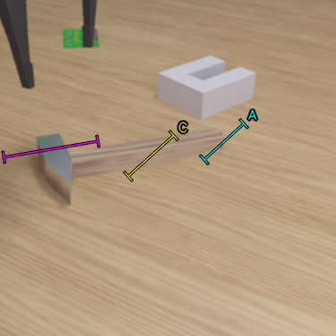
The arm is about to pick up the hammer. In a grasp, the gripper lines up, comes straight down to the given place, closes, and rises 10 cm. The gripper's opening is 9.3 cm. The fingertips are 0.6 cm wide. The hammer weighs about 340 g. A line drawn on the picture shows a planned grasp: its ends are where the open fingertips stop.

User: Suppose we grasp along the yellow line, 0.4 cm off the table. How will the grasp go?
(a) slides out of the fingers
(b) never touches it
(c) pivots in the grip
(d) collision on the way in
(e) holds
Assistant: c
